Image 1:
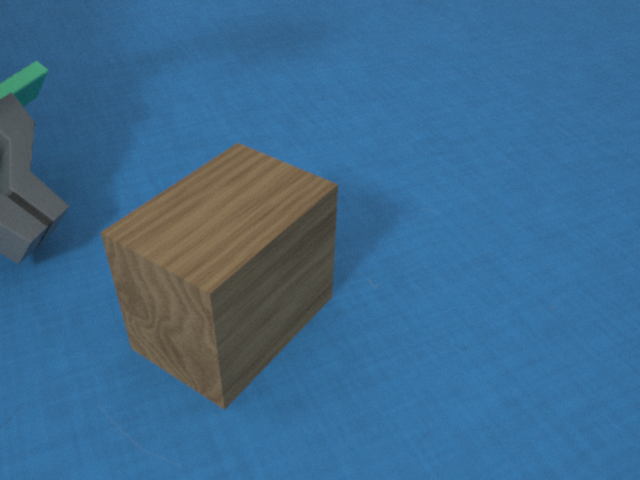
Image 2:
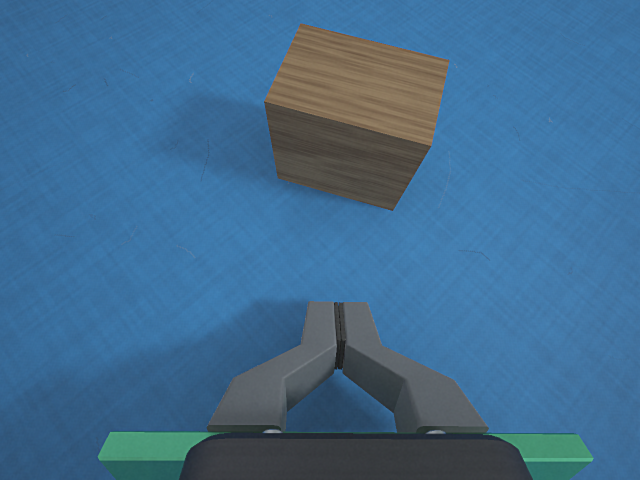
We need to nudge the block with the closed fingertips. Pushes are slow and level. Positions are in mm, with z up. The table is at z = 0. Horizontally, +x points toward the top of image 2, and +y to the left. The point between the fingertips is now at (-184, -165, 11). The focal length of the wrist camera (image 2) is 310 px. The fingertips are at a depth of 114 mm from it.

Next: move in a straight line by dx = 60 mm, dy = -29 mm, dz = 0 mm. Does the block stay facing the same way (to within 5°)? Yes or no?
No

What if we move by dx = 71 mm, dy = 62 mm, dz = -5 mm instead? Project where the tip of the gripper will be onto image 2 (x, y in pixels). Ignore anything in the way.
(196, 156)

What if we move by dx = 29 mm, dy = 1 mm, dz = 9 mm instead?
(335, 235)
